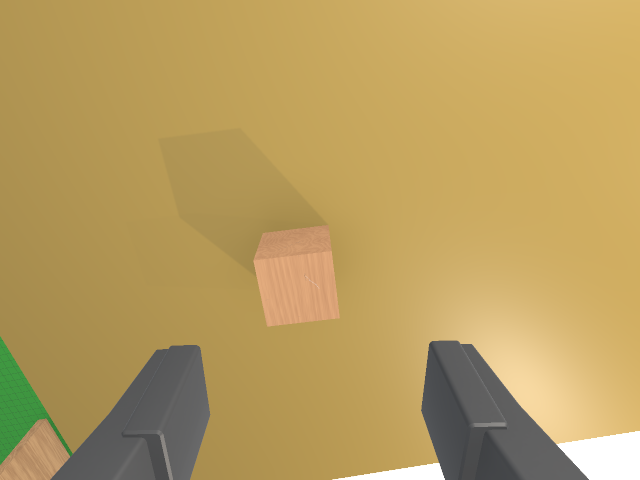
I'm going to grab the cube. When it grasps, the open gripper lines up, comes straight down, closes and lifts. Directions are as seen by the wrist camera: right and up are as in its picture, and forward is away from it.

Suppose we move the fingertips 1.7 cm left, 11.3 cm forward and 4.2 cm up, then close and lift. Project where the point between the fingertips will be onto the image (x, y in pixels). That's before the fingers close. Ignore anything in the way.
(288, 234)

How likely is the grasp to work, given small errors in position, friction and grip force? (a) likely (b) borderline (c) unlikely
a
